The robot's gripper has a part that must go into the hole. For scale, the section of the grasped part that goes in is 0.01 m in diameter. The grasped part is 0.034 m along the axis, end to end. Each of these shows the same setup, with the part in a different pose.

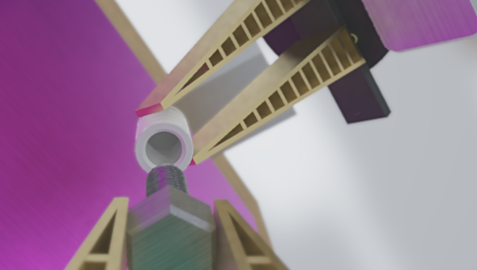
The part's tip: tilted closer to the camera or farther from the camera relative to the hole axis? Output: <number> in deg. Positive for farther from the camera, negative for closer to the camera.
0

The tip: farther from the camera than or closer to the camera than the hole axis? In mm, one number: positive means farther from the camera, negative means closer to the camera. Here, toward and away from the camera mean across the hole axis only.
0

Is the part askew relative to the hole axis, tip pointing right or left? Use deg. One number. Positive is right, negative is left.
0

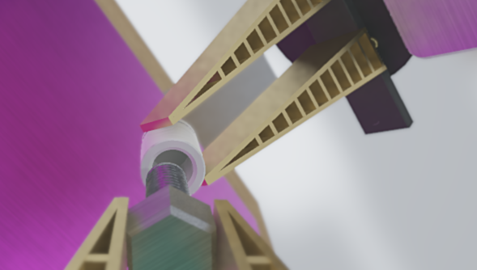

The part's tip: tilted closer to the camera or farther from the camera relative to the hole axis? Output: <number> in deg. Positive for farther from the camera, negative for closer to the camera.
-1

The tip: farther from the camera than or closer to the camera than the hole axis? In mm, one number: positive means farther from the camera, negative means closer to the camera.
-1

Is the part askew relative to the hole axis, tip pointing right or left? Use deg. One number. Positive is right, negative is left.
0

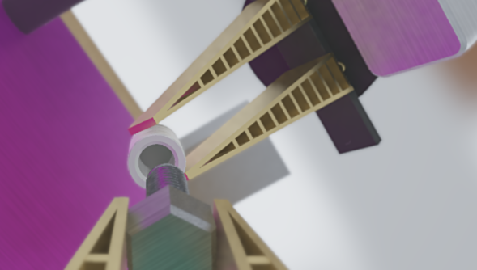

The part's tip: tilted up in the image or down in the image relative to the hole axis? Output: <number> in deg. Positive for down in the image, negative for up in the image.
-7

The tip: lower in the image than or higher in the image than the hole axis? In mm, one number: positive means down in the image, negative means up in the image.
-1

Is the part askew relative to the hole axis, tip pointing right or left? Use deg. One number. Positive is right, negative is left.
+1

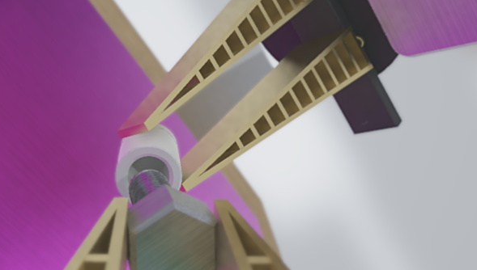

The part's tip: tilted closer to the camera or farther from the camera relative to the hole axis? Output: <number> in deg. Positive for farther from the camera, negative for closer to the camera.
+4

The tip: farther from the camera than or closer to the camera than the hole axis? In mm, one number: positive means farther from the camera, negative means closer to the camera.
0

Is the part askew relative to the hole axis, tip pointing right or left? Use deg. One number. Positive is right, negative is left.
-8

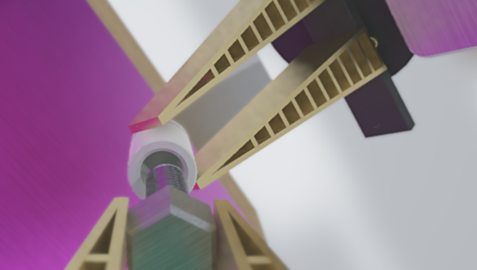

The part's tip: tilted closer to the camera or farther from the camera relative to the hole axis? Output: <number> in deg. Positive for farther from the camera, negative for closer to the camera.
-1

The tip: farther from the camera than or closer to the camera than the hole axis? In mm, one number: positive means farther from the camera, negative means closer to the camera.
+2

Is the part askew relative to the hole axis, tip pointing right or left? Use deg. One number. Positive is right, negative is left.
0

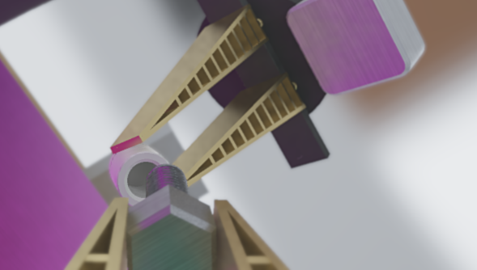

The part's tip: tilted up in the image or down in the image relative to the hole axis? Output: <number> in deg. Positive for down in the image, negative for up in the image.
-9

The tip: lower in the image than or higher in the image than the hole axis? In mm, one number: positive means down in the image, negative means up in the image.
-5

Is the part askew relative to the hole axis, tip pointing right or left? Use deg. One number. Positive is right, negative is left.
+10

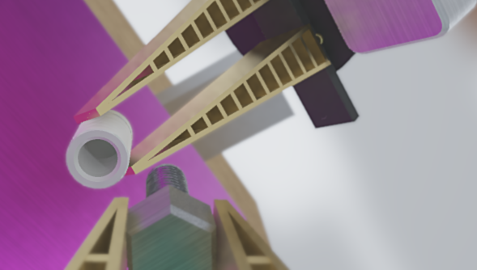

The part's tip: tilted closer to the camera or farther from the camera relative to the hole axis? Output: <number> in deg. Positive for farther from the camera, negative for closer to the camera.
0

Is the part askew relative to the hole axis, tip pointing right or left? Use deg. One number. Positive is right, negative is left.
0

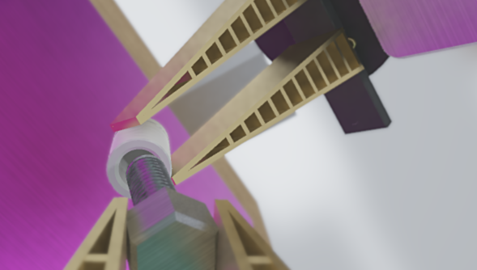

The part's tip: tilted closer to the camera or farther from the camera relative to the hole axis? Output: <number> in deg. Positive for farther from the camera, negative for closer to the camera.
-5

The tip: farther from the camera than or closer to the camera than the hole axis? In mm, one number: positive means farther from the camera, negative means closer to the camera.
-3

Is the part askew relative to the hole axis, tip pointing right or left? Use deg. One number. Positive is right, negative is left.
-10
